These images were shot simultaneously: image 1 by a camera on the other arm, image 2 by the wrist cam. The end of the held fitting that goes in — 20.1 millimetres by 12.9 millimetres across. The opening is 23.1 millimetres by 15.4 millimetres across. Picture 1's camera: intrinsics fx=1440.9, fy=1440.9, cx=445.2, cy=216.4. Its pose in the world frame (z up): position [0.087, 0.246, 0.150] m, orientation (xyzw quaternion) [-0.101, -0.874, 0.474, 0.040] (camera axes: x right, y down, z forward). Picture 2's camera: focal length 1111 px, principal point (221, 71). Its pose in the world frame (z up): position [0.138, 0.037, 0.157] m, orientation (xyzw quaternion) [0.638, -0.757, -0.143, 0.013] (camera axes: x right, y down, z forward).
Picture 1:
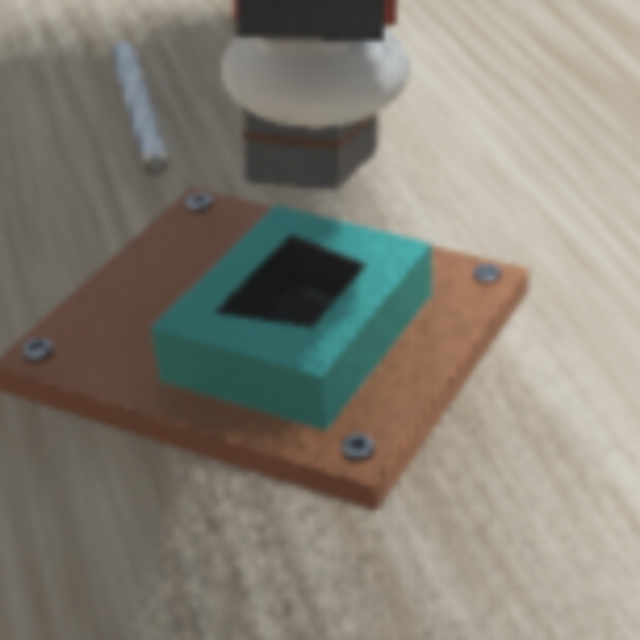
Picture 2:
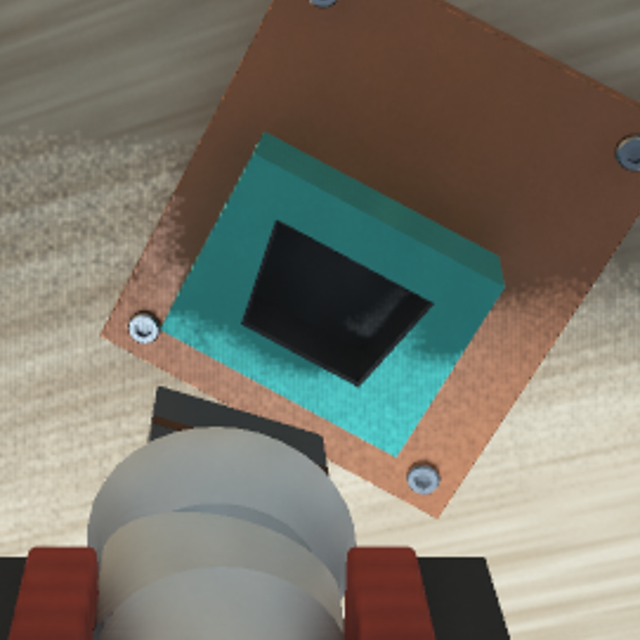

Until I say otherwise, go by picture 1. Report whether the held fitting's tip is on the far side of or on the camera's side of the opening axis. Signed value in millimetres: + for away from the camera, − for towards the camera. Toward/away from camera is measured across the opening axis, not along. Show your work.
Picture 1: tip at (316, 166), opening at (296, 283)
Picture 2: tip at (222, 452), opening at (326, 309)
Let g be the gap along the axis, d the offset away from picture 1's camera, and s the offset to the right in picture 1
s ≈ 4.6 mm
In picture 1 it looks 16.4 mm out along the axis: 0.81 g + 0.58 d - 0.01 s = 16.4
In picture 2 it looks -9.3 mm across the axis (right is positive): 0.97 d + 0.23 s = -9.3
Solving: g = 27.9 mm, d = -10.7 mm
Answer: -10.7
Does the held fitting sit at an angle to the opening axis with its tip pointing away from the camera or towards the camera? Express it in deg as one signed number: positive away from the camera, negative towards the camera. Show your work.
If it were straight, the held fitting would be seen about 59° from end-on
It's seen about 68° from end-on
Its tail end leans 68 - 59 = 9° away from the camera, so its tip points towards the camera
Answer: -9
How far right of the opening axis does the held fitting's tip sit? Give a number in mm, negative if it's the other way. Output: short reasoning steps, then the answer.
Tip at (316, 166), opening at (296, 283)
Gap along the axis ≈ 27.7 mm
Pushed straight in, it lands at (329, 320)
Its miss has a component of 29.4 px right
Scale that way ≈ 6.41 px/mm
Offset = 29.4 / 6.41 = 4.6 mm
Answer: 4.6
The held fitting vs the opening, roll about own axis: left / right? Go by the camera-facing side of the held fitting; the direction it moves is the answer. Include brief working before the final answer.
Across its tip, its midline runs from (276, 159) to (356, 172)
Matched to the opening, that would run from (279, 157) to (354, 174)
So it's rolled about 7° right
Answer: right
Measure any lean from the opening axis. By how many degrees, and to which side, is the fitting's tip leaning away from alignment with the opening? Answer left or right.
5 degrees, left
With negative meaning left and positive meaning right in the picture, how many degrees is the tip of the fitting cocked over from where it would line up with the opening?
-5°
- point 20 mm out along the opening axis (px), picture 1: (285, 176)
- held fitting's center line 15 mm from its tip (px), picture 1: (316, 65)
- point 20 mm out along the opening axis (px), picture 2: (315, 382)
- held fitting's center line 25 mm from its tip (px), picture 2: (222, 620)
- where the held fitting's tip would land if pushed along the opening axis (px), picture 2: (254, 341)
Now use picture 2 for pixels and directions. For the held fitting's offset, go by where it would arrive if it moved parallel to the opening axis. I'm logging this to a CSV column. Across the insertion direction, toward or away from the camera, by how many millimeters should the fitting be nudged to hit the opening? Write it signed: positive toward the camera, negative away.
7.5
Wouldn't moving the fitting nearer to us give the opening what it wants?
Yes
